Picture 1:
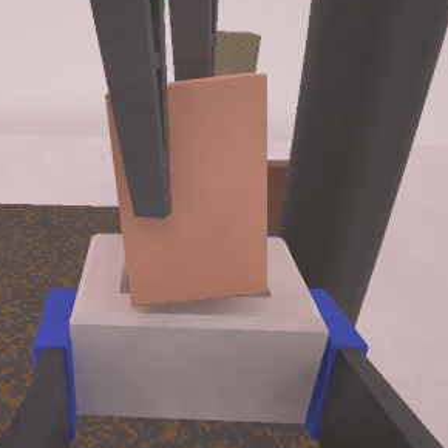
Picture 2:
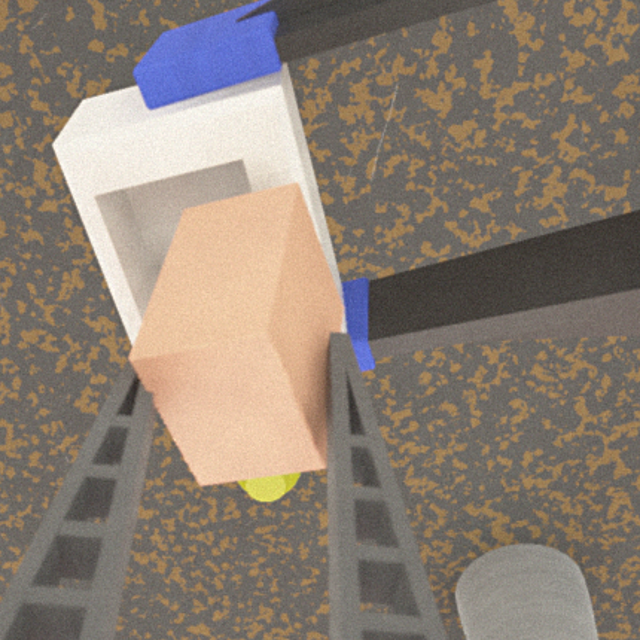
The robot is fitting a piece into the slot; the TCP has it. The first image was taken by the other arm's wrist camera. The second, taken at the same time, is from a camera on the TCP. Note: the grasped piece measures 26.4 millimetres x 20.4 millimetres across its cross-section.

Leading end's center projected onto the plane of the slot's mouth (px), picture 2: (266, 250)
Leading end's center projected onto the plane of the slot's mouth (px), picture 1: (191, 294)

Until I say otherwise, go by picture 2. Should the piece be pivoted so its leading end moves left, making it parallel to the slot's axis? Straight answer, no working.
Yes
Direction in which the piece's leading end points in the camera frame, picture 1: [0.11, 0.92, 0.38]
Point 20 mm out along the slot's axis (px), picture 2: (184, 316)
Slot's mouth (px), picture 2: (195, 261)

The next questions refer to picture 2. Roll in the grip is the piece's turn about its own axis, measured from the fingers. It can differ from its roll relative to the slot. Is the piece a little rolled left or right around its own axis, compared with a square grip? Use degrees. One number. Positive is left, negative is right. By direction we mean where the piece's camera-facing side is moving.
24

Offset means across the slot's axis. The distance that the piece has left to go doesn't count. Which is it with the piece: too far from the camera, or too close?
Too close to the camera, 4.2 mm.

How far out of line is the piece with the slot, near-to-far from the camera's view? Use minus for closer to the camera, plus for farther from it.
-4.2 mm
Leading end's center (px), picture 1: (192, 279)

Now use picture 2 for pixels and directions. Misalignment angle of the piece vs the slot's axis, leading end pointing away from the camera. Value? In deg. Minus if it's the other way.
-9
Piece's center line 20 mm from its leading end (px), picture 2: (250, 330)
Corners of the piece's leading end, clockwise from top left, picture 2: (184, 208), (298, 180), (343, 307), (238, 327)

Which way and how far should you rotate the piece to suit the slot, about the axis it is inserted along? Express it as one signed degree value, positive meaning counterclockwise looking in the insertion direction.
-4°

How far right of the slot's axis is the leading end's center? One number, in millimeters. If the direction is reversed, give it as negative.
12.3

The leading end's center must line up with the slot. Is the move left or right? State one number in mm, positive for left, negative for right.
12.3
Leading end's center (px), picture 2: (266, 259)
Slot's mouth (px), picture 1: (191, 264)
